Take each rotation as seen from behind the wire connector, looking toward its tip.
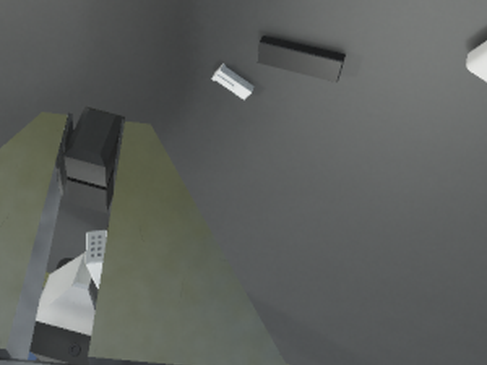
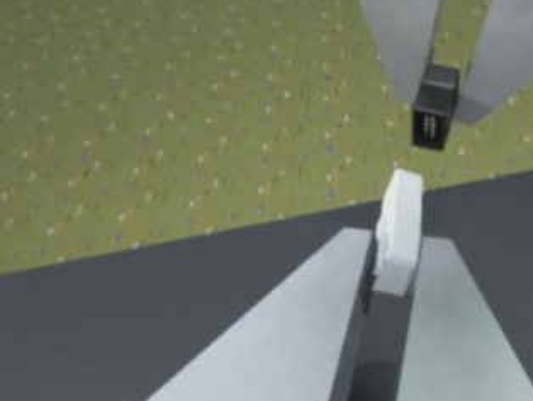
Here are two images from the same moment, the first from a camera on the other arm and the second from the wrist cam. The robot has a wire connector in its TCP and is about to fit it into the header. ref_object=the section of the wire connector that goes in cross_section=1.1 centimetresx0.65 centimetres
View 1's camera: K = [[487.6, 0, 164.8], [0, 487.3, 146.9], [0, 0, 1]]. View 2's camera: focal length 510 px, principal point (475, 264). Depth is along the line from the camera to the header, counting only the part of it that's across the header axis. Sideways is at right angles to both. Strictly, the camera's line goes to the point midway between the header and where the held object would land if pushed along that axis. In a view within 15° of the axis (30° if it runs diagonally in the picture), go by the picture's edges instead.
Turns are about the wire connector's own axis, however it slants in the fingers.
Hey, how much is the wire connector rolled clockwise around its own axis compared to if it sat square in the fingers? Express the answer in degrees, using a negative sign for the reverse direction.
+19
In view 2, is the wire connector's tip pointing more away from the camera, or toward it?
away
